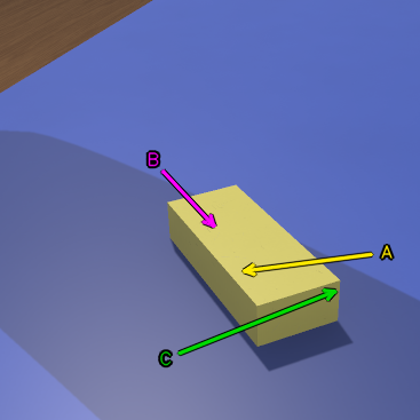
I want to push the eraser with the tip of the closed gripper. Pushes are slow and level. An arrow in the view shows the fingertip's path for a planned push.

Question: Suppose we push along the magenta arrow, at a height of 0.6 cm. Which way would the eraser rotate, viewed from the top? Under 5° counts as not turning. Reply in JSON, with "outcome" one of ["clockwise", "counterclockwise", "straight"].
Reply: {"outcome": "straight"}
